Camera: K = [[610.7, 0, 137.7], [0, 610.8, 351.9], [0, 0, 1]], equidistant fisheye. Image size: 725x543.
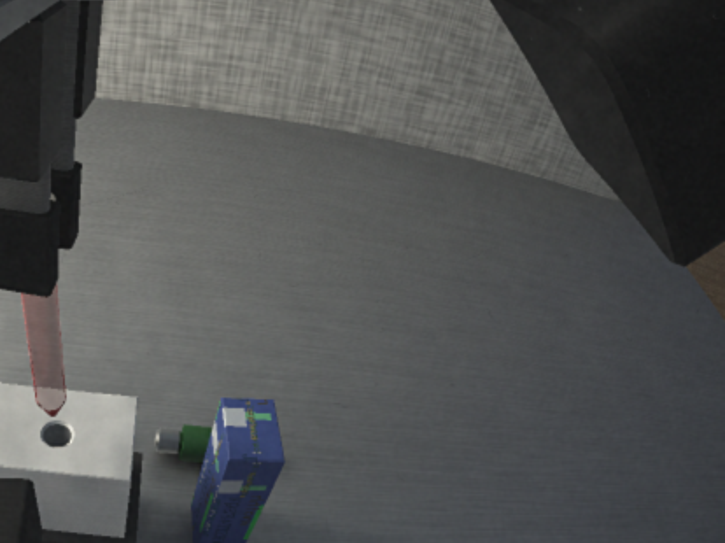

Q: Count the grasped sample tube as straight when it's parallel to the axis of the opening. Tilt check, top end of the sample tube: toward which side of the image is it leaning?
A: Left
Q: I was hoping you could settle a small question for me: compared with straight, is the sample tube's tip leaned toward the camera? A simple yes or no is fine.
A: No
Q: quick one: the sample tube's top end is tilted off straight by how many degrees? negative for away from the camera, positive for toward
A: +2°
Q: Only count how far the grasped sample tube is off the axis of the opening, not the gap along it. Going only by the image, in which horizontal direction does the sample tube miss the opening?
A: Leftward
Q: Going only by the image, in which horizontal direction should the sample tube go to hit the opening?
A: Rightward
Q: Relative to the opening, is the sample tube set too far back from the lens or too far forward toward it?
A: Too far forward toward the lens, 3.5 mm.
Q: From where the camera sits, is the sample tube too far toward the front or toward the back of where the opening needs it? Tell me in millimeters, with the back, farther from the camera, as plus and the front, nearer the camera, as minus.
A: -3.5 mm
